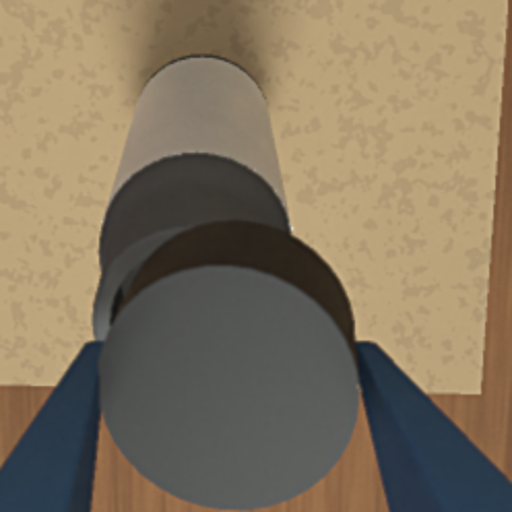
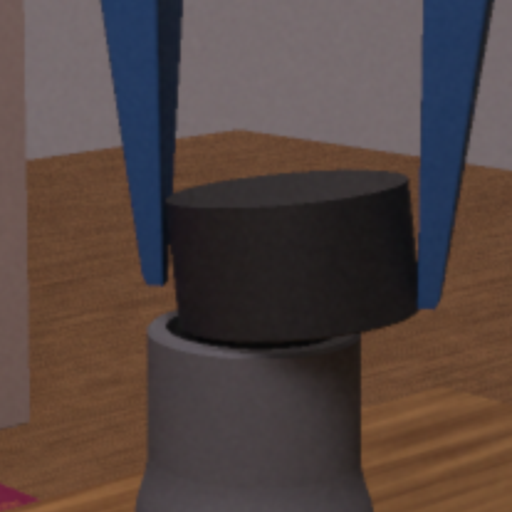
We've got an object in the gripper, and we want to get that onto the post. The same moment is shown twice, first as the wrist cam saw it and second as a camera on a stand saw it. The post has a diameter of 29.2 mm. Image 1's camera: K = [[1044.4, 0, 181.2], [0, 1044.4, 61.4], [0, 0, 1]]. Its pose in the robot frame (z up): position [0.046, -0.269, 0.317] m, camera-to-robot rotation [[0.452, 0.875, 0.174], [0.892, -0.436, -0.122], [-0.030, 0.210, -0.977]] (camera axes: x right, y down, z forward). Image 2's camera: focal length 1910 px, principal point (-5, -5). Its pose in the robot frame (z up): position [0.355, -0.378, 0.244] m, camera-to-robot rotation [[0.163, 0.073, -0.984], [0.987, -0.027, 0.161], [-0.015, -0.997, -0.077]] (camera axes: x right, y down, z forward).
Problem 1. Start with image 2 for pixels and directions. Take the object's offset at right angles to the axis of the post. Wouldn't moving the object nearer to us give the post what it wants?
No
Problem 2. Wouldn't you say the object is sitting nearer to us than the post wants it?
Yes
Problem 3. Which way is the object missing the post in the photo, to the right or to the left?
It's missing it to the right.
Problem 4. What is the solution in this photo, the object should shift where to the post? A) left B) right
A
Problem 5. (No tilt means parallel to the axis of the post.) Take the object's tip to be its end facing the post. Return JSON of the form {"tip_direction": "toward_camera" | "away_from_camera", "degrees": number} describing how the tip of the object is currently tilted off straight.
{"tip_direction": "toward_camera", "degrees": 3}
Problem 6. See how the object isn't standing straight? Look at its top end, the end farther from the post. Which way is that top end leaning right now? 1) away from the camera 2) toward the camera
1
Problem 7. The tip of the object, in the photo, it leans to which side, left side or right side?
right
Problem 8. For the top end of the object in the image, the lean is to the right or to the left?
left
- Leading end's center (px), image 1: (237, 330)
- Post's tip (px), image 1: (192, 323)
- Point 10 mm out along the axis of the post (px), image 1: (191, 357)
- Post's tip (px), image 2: (252, 326)
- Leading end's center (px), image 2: (299, 315)
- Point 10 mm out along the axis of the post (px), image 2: (252, 255)
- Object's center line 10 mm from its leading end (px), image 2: (291, 243)
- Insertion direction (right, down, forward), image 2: [0.01, 1.00, 0.08]
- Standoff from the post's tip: 1.9 mm
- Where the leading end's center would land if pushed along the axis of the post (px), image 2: (299, 329)
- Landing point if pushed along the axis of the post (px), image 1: (237, 324)
